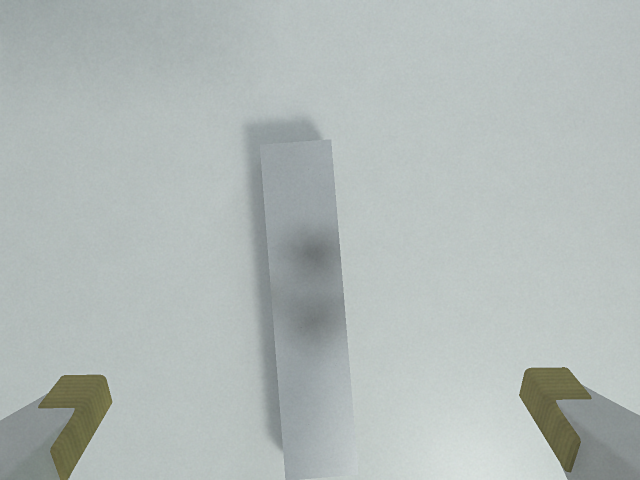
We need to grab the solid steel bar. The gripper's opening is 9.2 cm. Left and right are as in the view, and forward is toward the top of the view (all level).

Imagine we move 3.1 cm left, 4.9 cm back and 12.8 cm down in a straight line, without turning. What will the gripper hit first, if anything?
Nothing
